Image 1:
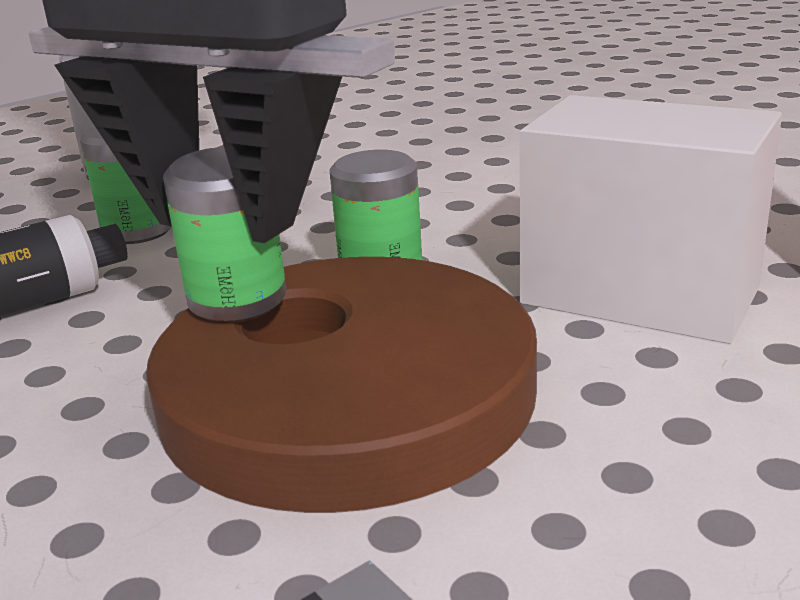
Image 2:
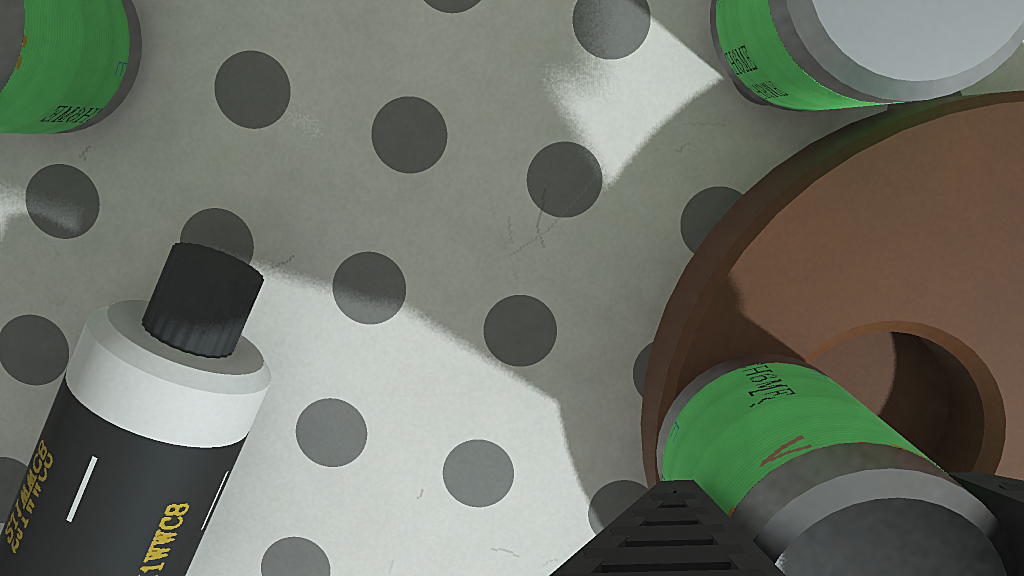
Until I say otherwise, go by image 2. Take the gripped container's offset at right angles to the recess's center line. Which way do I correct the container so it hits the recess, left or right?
right

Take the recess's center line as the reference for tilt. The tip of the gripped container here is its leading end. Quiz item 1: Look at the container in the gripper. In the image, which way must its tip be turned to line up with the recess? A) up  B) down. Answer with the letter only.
B

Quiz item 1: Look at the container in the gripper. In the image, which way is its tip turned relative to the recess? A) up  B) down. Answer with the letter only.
A

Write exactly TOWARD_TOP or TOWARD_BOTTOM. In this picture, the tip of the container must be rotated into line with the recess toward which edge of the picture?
TOWARD_BOTTOM

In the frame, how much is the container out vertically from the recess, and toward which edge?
1.3 mm, toward the bottom edge

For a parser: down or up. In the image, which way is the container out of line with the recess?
down

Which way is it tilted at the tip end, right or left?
left

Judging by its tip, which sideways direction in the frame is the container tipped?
Left

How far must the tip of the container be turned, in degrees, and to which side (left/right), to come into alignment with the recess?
2 degrees, right
